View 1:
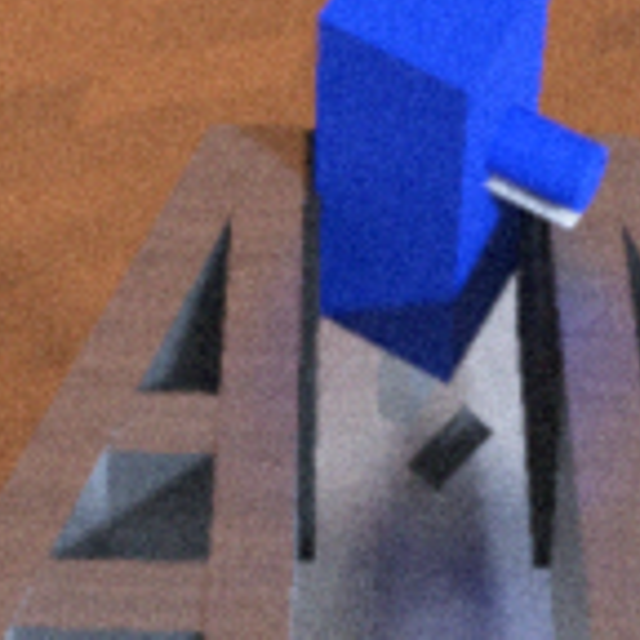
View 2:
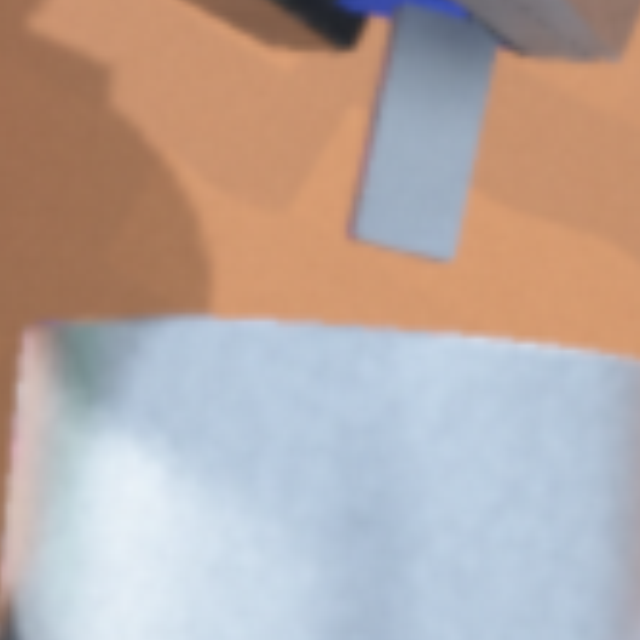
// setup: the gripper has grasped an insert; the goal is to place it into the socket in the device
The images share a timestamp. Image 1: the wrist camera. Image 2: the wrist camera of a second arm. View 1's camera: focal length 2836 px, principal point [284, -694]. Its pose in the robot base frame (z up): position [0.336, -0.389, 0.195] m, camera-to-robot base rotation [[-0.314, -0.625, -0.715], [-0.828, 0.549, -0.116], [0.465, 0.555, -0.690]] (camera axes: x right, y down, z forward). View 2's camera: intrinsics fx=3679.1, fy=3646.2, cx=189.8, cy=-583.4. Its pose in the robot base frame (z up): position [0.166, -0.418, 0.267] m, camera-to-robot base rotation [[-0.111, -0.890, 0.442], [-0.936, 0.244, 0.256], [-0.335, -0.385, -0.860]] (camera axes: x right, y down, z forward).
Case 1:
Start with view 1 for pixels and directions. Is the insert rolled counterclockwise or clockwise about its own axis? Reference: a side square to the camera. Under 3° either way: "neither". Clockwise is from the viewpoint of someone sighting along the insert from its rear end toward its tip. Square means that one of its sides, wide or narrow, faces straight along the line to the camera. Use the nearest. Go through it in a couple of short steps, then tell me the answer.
Across its tip, its midline runs from [396, 382] to [428, 399]
Square to the camera, that would run from [394, 389] to [430, 392]
So it's rolled about 26° clockwise
Answer: Clockwise
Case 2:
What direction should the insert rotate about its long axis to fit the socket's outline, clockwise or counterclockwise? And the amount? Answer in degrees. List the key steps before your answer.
Across its tip, its midline runs from [396, 382] to [428, 399]
Matched to the socket, that would run from [399, 378] to [425, 403]
So it's rolled about 16° counterclockwise
Answer: Clockwise, 16°
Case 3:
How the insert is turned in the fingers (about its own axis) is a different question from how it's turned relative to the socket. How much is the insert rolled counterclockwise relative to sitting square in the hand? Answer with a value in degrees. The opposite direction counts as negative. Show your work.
Across its tip, its midline runs from [396, 382] to [428, 399]
Square in the fingers, that would run from [393, 390] to [430, 391]
So it's rolled about 29° clockwise
Answer: -29
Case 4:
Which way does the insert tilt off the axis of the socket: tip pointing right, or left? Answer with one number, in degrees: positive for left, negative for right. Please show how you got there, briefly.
Tip at [412, 390]
30 mm back along its center line: [433, 22]
If it were straight, that would be at [368, 87]
The difference has a component of 73.5 px right
At about 23.31 px/mm, that's 73.5 / 23.31 = 3.2 mm
Its rear end leans asin(3.2 / 30) = 6° that way, so its tip points left
Answer: +6
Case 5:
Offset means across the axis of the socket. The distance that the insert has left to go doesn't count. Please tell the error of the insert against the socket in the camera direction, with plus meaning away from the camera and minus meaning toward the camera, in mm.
+1.2 mm
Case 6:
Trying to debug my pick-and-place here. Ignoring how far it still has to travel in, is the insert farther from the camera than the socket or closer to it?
Farther
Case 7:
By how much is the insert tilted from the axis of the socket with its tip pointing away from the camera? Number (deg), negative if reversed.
-5
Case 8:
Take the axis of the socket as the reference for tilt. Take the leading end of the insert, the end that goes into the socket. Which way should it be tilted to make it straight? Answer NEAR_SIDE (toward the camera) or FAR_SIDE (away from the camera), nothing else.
FAR_SIDE
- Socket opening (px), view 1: [450, 448]
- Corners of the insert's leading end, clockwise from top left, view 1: [415, 350], [447, 367], [408, 432], [376, 414]
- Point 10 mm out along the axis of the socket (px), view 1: [439, 362]
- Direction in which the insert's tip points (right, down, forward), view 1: [0.00, 0.77, 0.63]
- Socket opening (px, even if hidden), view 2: [401, 365]
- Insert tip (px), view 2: [398, 250]
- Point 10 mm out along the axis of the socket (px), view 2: [417, 101]
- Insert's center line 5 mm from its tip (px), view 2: [424, 124]
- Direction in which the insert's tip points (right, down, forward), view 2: [-0.22, 0.92, -0.32]
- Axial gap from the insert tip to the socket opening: 4.5 mm
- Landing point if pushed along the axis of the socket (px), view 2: [390, 368]
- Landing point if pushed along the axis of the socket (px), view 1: [417, 428]
